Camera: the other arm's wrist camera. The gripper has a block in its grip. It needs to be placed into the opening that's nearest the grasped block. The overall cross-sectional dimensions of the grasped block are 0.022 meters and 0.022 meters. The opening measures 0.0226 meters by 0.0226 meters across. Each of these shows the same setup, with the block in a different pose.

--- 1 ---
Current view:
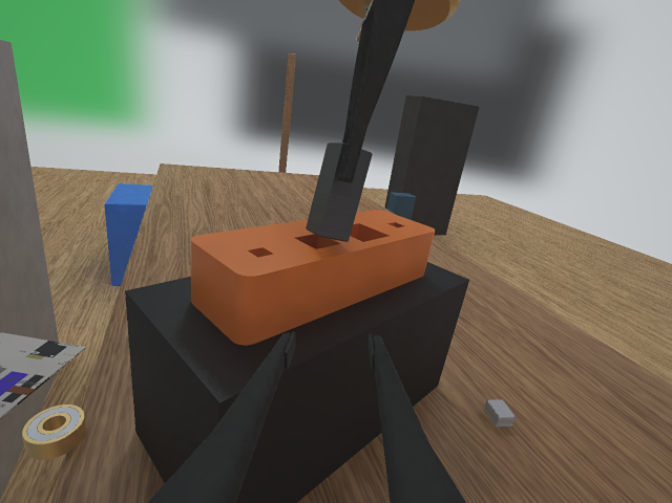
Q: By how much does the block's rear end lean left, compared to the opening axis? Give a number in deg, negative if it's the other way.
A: -7.1
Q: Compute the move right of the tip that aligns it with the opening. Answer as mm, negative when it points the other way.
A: -5.6
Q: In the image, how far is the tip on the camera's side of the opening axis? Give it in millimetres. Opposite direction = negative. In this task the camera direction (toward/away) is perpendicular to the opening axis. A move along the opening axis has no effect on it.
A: 3.3
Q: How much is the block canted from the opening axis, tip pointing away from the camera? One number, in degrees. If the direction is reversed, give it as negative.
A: -12.2
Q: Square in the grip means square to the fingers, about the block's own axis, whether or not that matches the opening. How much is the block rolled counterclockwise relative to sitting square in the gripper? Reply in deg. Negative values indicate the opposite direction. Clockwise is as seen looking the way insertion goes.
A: 21.1
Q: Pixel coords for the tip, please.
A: (326, 235)
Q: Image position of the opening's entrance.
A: (317, 240)
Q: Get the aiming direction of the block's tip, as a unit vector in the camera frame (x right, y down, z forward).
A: [-0.26, 0.95, 0.15]

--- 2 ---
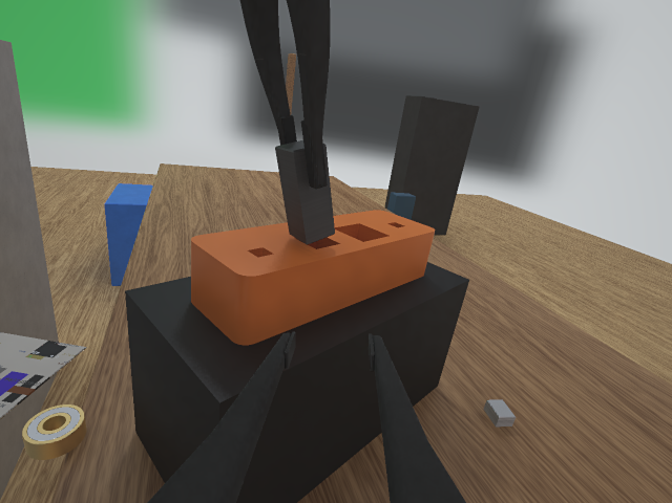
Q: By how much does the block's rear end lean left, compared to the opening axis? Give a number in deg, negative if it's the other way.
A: 13.2
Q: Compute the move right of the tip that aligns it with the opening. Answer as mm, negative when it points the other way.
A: 3.9
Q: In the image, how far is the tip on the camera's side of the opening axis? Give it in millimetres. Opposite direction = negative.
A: 3.8
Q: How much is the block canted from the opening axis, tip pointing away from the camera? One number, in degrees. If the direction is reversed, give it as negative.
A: 6.7
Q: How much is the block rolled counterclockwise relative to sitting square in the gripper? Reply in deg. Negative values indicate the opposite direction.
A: 1.2
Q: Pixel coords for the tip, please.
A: (312, 234)
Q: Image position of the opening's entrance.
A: (317, 240)
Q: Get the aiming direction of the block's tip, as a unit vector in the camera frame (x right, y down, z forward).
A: [0.09, 0.88, 0.47]

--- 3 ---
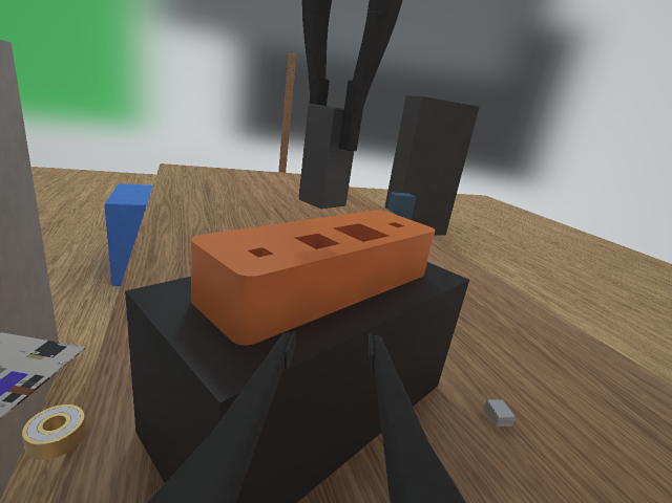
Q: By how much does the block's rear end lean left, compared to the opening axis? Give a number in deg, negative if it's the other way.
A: 0.0
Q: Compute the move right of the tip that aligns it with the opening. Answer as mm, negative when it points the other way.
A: 0.0
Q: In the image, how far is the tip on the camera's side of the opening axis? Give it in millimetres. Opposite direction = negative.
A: 0.0
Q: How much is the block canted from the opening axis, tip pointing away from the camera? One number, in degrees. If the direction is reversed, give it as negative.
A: 0.0
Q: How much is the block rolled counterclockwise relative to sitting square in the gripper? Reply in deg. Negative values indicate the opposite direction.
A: 0.0
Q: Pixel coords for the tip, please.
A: (322, 203)
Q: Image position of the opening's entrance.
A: (317, 240)
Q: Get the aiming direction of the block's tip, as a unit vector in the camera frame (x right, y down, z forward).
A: [-0.14, 0.92, 0.36]

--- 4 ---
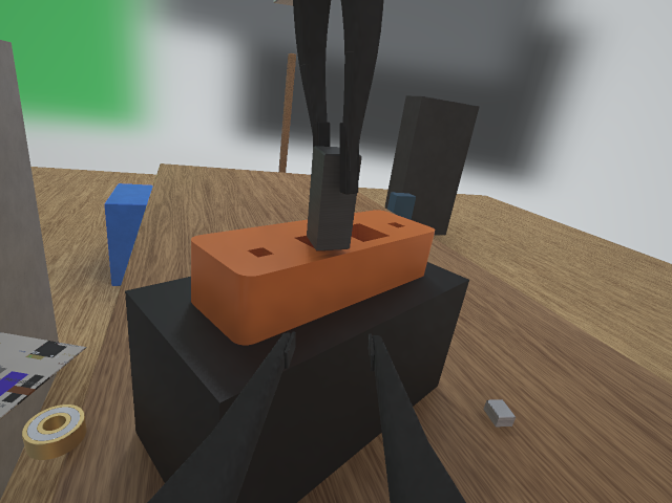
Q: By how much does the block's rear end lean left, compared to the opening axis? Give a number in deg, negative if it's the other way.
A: 2.0
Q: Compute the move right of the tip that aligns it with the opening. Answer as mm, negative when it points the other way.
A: -6.8
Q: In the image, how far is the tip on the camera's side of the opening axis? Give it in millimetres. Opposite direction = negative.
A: 12.4
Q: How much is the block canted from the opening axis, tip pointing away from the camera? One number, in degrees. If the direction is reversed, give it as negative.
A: 4.6
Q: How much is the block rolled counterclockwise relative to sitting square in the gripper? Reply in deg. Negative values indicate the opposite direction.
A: -8.8
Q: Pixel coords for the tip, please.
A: (327, 243)
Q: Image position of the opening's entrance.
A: (317, 240)
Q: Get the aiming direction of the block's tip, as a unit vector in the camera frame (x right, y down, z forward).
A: [-0.10, 0.89, 0.43]

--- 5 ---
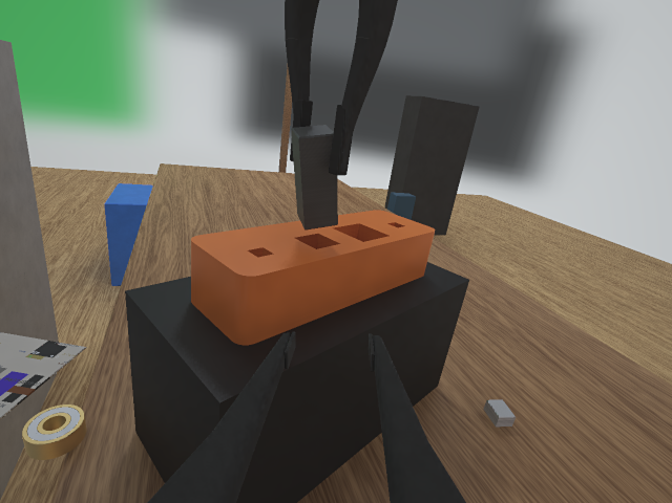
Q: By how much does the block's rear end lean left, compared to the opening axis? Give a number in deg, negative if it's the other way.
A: 8.4
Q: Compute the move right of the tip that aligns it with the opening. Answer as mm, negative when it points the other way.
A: 1.8
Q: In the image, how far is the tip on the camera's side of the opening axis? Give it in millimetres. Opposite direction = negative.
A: -0.7
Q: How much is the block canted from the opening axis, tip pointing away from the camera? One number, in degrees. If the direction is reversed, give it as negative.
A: 11.7
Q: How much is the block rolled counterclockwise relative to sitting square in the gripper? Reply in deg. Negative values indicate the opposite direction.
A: -27.9
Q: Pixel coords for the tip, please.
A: (317, 220)
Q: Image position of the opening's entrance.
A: (317, 240)
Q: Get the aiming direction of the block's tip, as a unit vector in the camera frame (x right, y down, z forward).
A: [0.01, 0.84, 0.54]

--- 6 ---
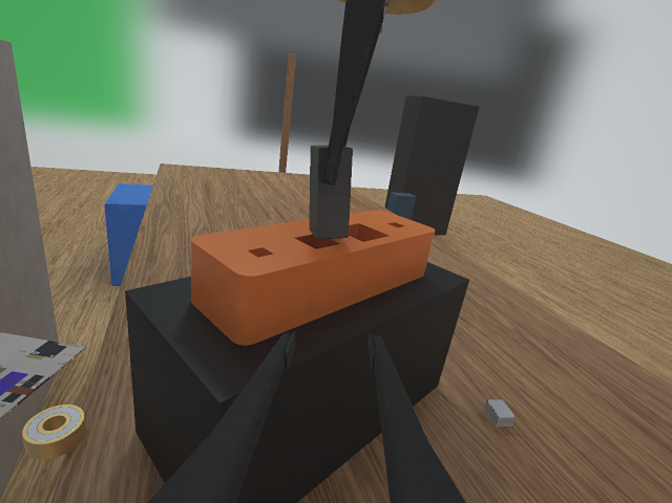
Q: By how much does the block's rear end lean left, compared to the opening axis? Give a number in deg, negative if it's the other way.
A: 5.8
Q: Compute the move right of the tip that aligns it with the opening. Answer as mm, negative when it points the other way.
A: -6.8
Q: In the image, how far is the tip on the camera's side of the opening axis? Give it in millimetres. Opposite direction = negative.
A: -7.6
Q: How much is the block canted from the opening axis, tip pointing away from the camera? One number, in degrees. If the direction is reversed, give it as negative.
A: -2.2
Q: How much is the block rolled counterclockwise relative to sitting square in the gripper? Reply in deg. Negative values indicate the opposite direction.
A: 21.3
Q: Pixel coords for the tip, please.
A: (328, 234)
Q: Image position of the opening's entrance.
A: (317, 240)
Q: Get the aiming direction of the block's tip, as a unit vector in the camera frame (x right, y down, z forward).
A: [-0.04, 0.94, 0.33]

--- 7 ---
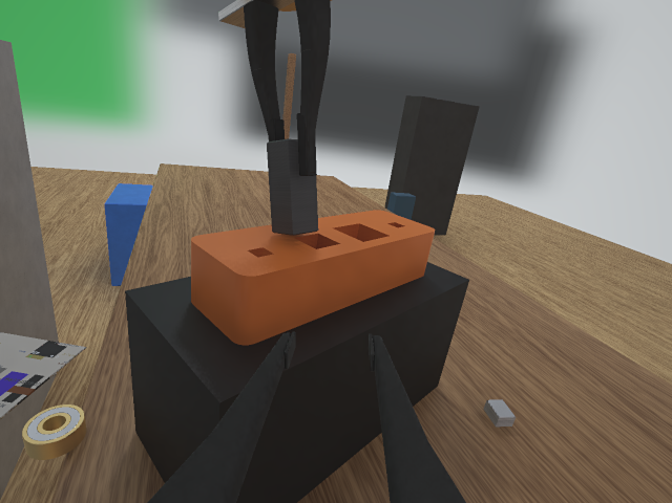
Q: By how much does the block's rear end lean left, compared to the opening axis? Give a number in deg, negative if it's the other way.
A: 9.1
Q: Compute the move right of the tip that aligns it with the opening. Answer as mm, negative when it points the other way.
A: 15.3
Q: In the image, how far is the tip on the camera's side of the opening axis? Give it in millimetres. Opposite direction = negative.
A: -0.9
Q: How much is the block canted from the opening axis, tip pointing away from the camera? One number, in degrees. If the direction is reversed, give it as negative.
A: -10.5
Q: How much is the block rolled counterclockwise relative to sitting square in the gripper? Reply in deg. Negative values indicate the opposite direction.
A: 0.0
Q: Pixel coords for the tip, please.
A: (295, 232)
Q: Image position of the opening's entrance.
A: (317, 240)
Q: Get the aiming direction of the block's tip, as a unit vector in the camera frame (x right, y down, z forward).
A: [0.03, 0.98, 0.20]
